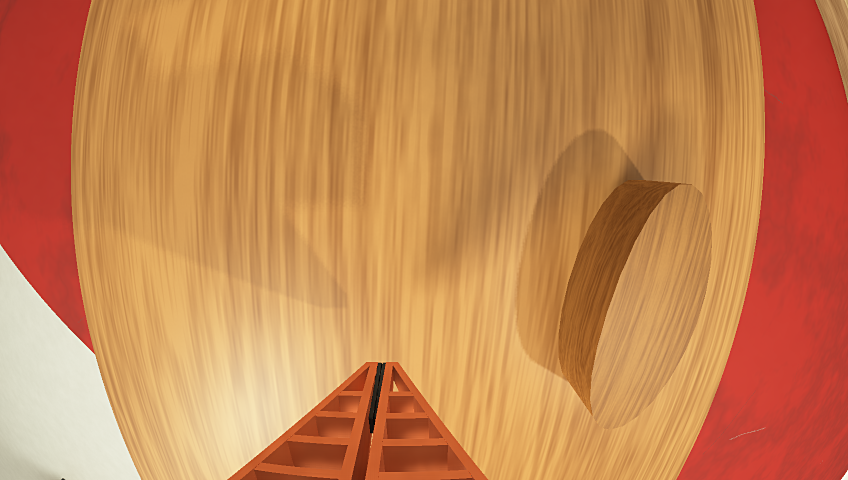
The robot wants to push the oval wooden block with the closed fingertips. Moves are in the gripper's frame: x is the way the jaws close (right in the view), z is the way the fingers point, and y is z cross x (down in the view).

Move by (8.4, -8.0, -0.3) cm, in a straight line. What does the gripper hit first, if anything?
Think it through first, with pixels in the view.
Path of the gripper's tip: (382, 369) to (671, 89)
Height above the table: 2.5 cm to 2.8 cm
Nothing is in the way.
Answer: Nothing

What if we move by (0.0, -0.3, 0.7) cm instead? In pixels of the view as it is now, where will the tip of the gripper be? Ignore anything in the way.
(383, 348)

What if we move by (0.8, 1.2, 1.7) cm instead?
(411, 373)

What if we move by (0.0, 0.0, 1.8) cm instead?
(386, 342)

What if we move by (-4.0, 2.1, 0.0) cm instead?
(265, 419)

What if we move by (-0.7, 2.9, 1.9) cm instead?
(372, 412)
